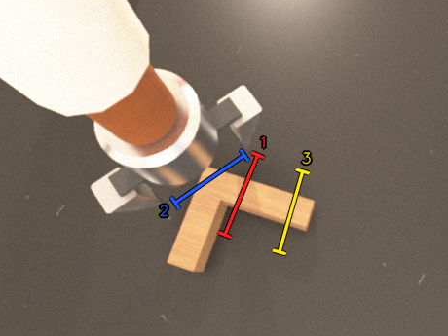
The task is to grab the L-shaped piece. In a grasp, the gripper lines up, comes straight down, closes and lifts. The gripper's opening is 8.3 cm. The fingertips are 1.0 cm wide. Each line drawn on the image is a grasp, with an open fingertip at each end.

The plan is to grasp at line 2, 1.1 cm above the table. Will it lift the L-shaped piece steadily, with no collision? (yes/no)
no
